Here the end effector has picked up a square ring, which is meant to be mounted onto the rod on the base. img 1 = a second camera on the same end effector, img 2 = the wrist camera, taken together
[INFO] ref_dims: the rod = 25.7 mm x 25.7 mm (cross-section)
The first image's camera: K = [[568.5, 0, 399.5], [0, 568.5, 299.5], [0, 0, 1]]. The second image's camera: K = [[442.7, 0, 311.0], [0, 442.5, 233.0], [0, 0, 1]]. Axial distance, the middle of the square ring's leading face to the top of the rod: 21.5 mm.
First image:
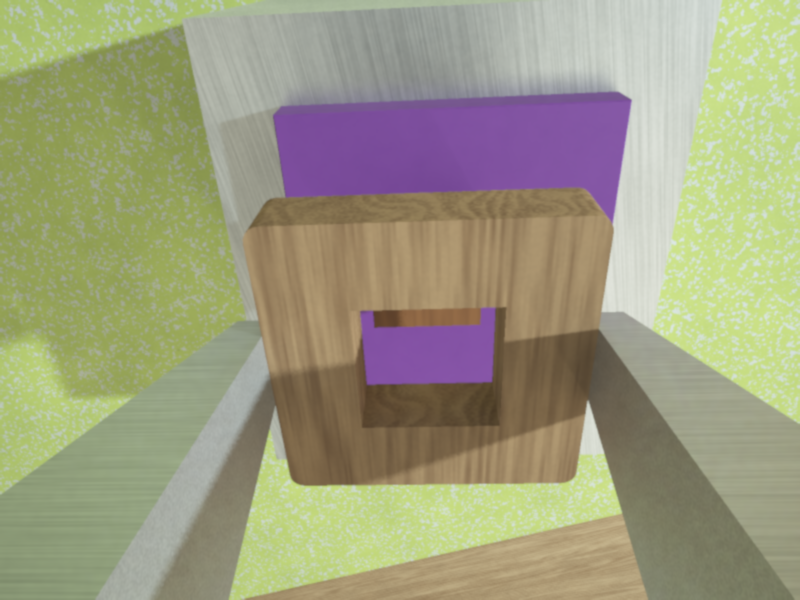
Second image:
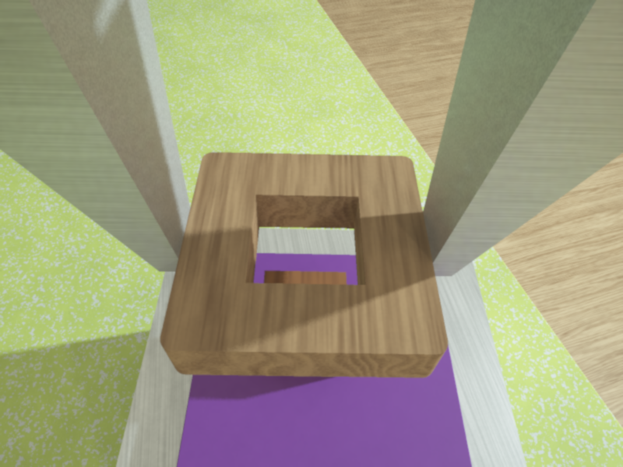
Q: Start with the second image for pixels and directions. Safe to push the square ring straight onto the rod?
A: Yes. It's lined up and straight, so slide it straight on.
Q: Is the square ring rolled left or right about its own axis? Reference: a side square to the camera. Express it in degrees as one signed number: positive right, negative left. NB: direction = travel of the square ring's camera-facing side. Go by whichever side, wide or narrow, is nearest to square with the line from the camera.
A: 0
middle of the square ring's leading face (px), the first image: (427, 331)
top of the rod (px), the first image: (425, 279)
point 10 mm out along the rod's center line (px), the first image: (426, 301)
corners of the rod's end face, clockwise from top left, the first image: (366, 229), (483, 225), (480, 324), (374, 327)
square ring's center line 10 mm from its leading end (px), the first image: (428, 361)
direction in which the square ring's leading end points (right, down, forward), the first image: [0.03, -0.51, 0.86]
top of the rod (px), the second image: (304, 307)
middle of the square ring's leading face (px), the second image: (305, 267)
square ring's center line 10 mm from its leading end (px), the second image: (306, 244)
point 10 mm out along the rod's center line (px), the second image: (305, 290)
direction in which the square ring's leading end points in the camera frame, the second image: [-0.02, 0.62, 0.79]
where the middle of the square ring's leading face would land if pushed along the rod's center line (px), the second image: (304, 307)
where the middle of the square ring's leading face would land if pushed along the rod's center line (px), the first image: (425, 279)
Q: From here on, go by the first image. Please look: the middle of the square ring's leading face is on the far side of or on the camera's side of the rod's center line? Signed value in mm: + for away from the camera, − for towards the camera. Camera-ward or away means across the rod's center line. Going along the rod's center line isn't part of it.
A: 0
